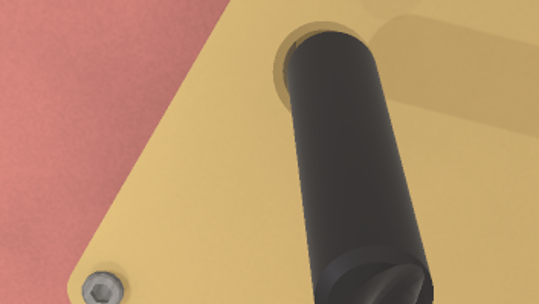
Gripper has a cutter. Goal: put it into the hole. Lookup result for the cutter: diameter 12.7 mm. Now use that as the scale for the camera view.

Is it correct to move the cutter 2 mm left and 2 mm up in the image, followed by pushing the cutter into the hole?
No. That move goes the wrong way. Tilt the cutter's back end 6° left and 15° up in the image, pivoting on its leading end. Move the cutter 2 mm left and 2 mm down in the image. Then push it straight in.
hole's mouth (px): (325, 75)
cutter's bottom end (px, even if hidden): (331, 71)
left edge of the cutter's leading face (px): (296, 73)
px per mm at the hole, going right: 6.6
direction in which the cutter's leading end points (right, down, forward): [-0.16, -0.61, 0.78]
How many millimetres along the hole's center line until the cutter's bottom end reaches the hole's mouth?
Hard to tell when looking along the axis: probably 0 to 20 mm. A look from the side would settle it.
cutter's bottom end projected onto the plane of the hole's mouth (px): (334, 59)
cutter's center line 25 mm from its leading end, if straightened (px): (324, 100)
